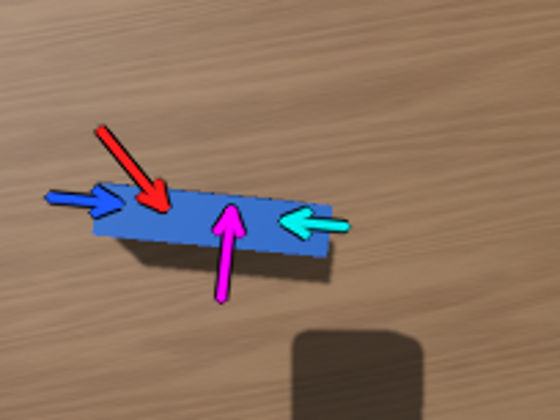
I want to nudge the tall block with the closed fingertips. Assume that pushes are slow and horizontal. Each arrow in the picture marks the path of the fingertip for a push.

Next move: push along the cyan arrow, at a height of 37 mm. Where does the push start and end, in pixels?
From (345, 226) to (284, 221)

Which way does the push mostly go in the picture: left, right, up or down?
left

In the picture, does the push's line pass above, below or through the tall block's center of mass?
Through it

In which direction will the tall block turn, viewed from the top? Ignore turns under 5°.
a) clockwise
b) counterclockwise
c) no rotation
c
